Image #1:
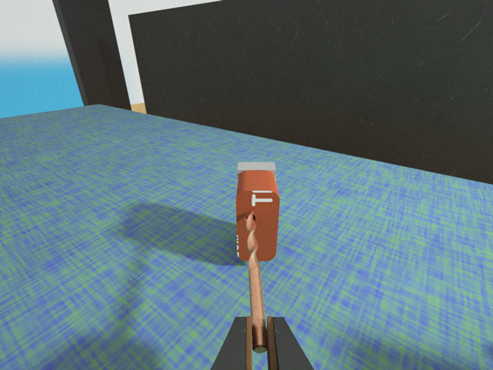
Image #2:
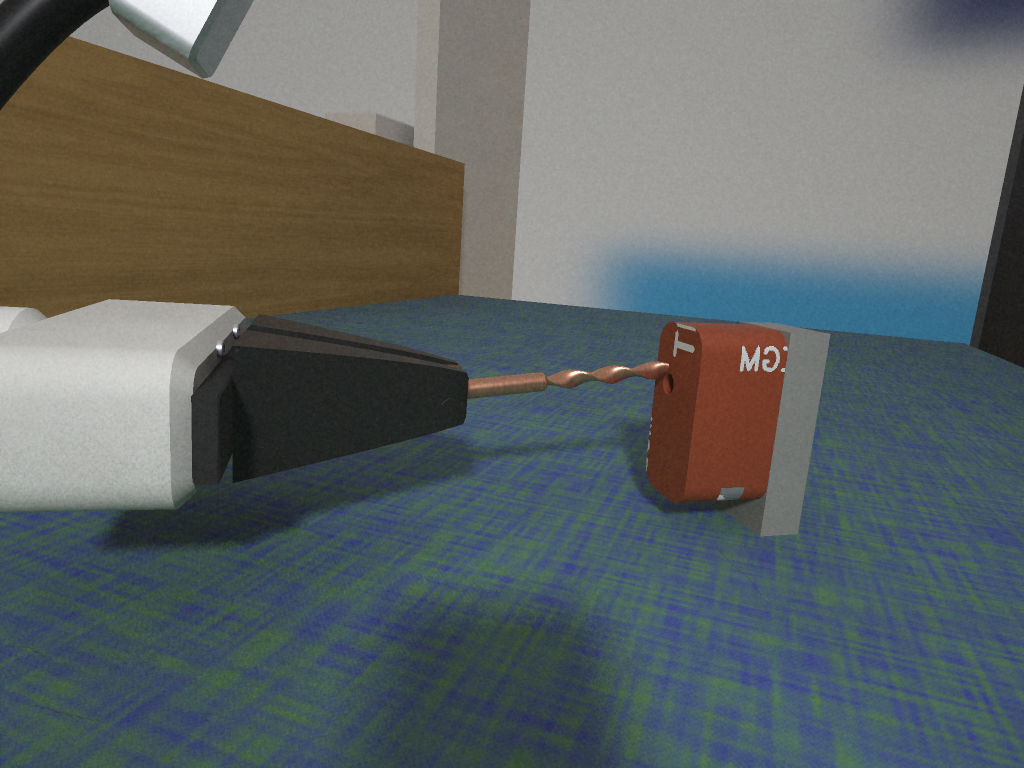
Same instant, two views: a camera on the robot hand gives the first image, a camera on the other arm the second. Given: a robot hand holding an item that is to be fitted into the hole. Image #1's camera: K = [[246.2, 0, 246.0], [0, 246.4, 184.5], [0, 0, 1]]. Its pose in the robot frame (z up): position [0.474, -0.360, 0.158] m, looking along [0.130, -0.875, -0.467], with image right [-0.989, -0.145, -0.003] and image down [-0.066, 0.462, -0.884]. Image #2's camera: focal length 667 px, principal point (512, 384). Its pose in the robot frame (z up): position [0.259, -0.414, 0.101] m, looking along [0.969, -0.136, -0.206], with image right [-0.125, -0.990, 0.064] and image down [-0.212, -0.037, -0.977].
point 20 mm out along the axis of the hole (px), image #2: (618, 383)
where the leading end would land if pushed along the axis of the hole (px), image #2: (669, 369)
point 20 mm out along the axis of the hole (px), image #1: (250, 236)
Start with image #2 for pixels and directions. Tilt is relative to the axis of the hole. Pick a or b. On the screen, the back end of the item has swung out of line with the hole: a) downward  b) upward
a
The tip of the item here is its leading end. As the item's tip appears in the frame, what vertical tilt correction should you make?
Tip tilted down
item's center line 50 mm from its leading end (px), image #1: (254, 274)
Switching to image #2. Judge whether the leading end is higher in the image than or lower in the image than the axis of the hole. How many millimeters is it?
higher, 5.3 mm
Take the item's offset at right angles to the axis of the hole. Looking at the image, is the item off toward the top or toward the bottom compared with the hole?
It's off toward the top of the image.
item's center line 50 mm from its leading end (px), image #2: (538, 382)
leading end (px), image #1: (250, 213)
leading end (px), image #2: (665, 369)
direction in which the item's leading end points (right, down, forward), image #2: [0.95, -0.10, 0.29]
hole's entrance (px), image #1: (250, 218)
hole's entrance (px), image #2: (668, 383)
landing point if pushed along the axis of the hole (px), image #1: (250, 212)
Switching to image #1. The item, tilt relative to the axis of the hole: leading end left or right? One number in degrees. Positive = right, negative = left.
-2.4
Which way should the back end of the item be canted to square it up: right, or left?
It should be canted left.
